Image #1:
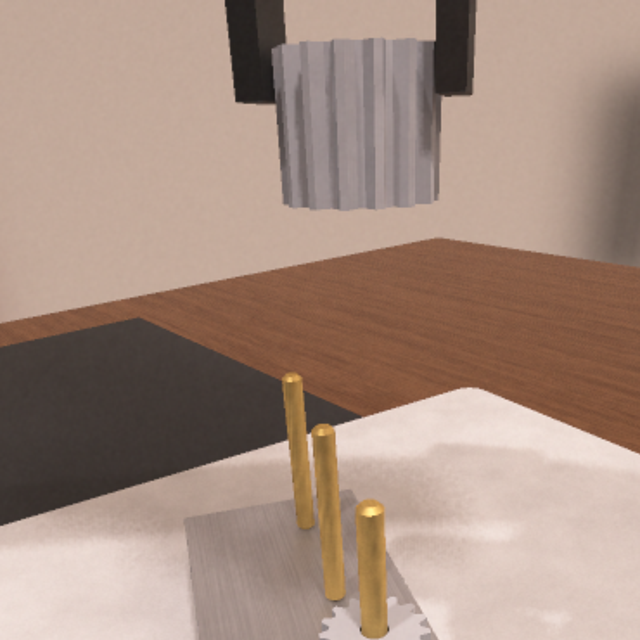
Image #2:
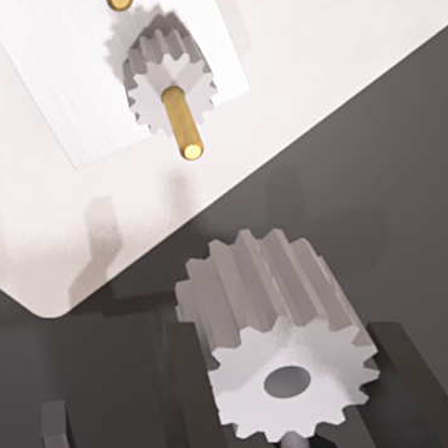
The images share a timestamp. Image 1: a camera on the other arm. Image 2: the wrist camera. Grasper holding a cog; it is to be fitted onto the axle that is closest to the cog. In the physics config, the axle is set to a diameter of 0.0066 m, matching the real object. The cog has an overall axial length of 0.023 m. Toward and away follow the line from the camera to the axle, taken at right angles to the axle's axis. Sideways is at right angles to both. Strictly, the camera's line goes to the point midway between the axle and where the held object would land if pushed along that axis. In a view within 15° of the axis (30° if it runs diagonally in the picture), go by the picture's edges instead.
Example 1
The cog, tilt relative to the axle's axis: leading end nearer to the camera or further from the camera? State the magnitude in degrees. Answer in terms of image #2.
1° further

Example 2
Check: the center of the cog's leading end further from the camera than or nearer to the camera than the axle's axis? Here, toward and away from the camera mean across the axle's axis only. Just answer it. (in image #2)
nearer

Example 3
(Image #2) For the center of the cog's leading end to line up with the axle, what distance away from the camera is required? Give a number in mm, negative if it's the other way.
3.0
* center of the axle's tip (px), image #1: (369, 503)
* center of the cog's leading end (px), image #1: (360, 201)
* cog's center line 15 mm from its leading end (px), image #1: (358, 104)
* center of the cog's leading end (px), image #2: (249, 290)
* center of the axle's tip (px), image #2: (192, 152)
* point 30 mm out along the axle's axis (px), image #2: (215, 213)
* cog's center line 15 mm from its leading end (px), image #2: (272, 346)
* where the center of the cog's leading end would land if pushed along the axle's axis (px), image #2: (193, 141)
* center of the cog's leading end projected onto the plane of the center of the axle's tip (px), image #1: (371, 496)

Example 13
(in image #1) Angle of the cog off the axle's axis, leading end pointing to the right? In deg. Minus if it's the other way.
-1
